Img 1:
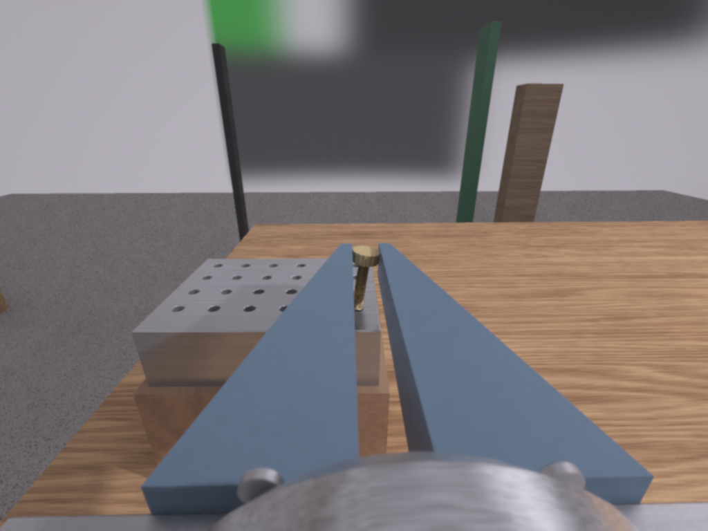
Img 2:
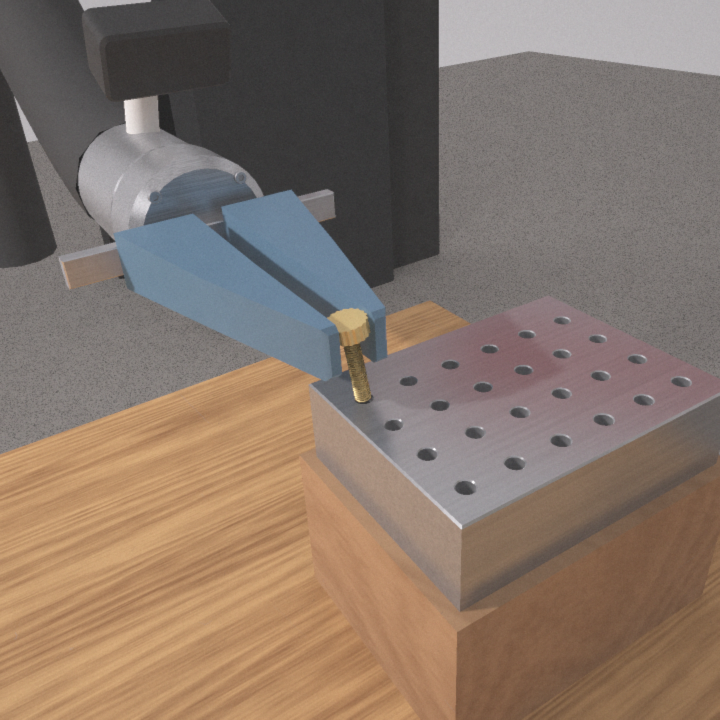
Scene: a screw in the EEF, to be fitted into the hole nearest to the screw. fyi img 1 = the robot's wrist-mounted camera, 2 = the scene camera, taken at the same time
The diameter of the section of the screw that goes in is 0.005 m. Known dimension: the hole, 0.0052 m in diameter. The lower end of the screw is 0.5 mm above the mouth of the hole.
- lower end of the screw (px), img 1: (357, 307)
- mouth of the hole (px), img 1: (356, 308)
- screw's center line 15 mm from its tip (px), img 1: (361, 277)
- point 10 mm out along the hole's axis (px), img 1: (356, 288)
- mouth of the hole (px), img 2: (363, 398)
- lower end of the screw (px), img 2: (363, 397)
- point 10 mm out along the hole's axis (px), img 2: (361, 369)
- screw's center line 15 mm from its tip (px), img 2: (354, 356)
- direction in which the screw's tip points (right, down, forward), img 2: [0.18, 0.80, 0.57]
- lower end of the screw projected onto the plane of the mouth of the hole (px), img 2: (363, 398)
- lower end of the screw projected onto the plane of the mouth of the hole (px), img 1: (357, 308)

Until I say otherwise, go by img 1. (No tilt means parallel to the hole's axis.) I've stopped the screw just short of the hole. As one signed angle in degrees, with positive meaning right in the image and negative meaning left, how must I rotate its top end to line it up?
-8°

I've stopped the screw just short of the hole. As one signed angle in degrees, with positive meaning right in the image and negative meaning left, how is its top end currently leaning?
8°

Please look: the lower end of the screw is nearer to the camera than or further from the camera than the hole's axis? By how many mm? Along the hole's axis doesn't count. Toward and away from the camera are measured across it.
0 mm
